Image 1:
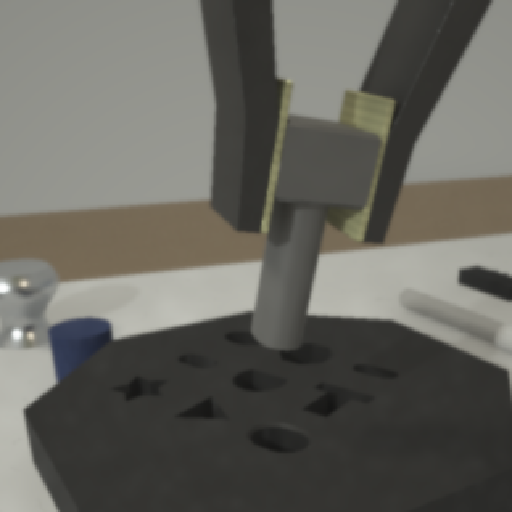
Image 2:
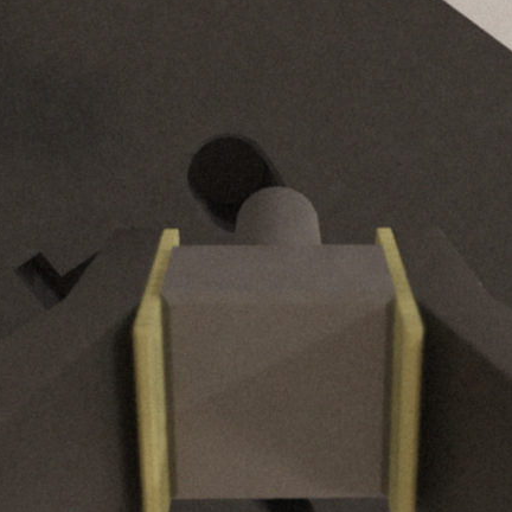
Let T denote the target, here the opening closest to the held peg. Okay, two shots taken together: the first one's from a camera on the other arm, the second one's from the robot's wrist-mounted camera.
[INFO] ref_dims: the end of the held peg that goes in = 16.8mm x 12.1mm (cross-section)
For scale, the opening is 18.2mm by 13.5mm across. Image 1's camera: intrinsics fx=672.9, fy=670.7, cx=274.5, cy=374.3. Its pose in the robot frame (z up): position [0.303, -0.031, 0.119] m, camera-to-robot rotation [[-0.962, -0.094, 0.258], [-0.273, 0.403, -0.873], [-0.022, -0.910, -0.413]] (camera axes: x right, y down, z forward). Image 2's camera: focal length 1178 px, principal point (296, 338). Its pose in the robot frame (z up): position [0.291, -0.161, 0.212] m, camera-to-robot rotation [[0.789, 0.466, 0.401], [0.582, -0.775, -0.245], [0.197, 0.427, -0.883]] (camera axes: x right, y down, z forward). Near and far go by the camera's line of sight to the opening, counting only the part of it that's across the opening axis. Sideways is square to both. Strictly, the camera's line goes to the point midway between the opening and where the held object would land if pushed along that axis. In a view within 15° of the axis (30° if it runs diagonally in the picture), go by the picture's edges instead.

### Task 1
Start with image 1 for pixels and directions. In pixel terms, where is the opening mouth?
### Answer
(279, 436)
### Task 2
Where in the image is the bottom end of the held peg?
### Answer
(275, 337)
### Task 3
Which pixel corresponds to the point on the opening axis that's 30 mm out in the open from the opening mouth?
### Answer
(277, 342)
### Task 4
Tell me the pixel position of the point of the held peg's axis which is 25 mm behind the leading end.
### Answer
(292, 248)
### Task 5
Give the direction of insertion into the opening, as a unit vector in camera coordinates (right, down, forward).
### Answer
[0.02, 0.91, 0.41]
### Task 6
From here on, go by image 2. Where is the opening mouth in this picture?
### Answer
(235, 188)
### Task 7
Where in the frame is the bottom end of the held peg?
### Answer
(277, 242)
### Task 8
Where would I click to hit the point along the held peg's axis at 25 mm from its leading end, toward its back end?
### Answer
(277, 300)
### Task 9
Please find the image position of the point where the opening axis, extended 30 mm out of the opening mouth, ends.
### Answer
(265, 251)
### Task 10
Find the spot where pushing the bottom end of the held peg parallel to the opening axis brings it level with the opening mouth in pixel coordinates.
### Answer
(242, 175)
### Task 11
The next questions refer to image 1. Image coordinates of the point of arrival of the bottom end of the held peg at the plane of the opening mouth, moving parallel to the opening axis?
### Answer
(277, 441)
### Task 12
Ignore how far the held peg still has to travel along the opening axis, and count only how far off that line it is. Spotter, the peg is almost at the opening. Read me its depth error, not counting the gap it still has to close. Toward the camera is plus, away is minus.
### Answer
+2.6 mm
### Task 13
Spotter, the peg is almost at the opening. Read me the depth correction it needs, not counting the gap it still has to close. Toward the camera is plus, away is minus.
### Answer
-2.6 mm
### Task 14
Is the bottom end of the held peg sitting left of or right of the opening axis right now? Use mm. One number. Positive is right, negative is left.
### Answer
-0.5
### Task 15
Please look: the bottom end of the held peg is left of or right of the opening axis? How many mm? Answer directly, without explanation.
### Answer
0.5 mm left
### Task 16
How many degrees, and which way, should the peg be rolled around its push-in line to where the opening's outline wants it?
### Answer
33° counterclockwise.
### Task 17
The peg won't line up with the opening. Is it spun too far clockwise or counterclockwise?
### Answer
It's spun 33° too far clockwise.
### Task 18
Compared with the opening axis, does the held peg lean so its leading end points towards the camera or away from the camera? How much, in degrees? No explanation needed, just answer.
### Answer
0°
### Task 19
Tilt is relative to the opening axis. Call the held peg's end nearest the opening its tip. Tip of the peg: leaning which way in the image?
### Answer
Left
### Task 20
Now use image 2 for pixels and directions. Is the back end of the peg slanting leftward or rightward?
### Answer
It slants leftward.
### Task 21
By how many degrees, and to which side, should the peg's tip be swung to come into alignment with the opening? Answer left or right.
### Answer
8 degrees, left
